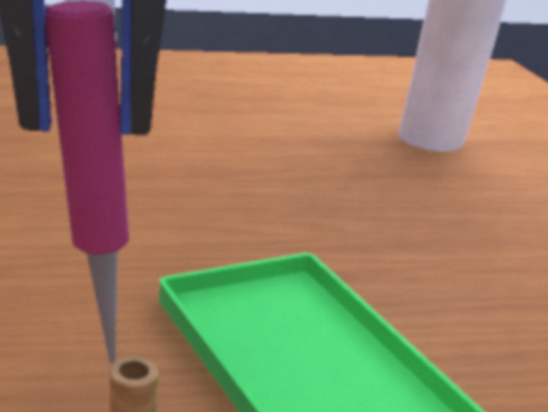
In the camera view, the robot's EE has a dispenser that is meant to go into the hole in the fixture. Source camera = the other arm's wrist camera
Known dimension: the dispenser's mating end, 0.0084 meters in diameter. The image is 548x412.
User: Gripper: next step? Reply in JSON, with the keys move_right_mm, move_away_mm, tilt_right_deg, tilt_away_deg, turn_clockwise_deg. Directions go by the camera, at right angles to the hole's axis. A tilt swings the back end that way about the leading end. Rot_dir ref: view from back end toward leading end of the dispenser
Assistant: {"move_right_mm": 6.1, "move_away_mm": 0.0, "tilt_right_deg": 4, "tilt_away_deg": -2, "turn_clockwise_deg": 0}

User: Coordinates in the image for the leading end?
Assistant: (112, 361)

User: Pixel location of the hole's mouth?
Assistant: (134, 370)

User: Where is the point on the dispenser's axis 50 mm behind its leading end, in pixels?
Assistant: (95, 190)

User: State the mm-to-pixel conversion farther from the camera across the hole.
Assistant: 2.1

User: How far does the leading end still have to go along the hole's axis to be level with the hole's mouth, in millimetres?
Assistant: 3.0 mm

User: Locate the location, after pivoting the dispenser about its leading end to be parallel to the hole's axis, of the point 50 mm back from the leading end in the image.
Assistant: (111, 194)

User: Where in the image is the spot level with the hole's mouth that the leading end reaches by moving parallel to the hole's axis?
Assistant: (112, 369)
